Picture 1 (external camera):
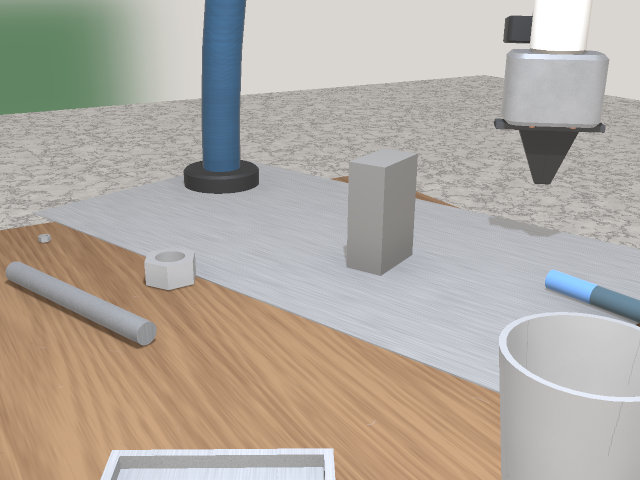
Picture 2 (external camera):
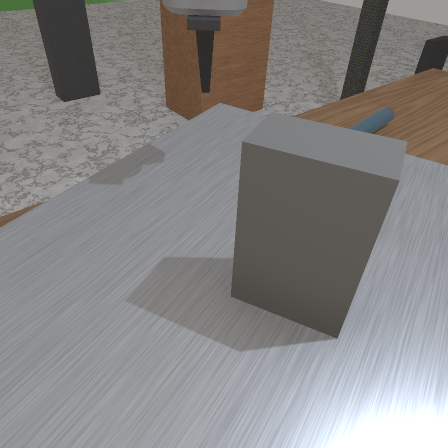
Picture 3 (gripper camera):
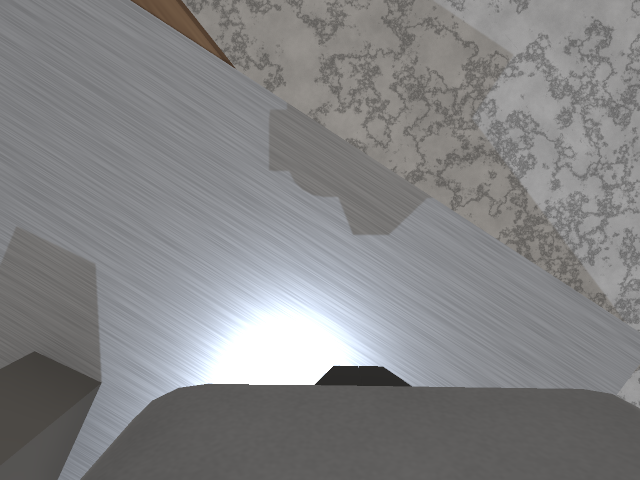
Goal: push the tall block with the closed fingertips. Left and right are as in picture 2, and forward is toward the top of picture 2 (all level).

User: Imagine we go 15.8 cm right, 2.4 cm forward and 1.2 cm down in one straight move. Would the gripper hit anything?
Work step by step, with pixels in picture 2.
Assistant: Path of the gripper's tip: [205, 90] to [399, 101]
Height above the table: 6.3 cm to 5.1 cm
Nothing is in the way.
Answer: No
